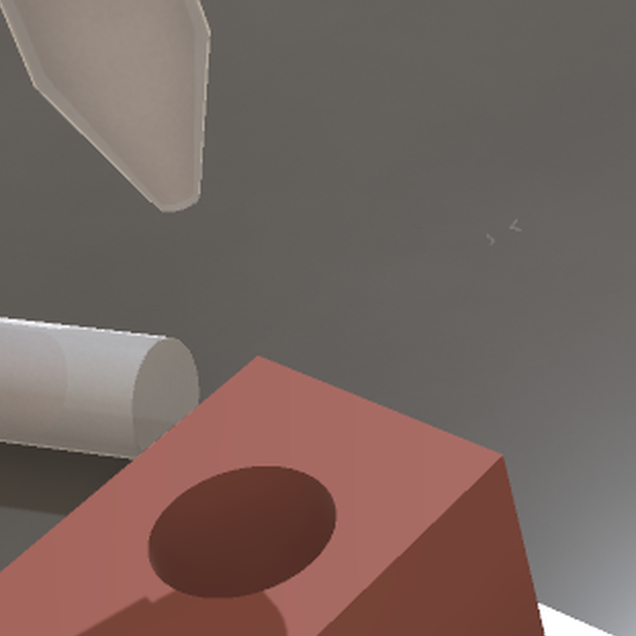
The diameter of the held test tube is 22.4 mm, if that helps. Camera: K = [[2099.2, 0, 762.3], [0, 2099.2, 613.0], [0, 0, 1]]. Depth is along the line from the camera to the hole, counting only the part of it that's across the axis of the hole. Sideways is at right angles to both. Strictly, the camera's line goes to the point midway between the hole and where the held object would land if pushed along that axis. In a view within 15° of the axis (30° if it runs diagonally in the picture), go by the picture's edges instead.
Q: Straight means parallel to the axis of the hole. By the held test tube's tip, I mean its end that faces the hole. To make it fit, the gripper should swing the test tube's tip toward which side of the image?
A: Left
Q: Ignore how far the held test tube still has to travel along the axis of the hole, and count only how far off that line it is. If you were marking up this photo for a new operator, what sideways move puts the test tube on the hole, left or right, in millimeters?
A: Left, 6.5 mm
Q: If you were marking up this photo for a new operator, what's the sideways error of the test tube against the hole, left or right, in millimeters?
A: Right, 6.5 mm
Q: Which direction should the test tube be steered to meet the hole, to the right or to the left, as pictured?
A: It should be steered to the left.
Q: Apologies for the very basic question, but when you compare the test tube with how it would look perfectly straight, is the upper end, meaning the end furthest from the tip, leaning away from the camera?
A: Yes
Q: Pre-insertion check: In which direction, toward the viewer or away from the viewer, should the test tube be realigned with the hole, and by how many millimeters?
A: Toward the viewer, 18.9 mm
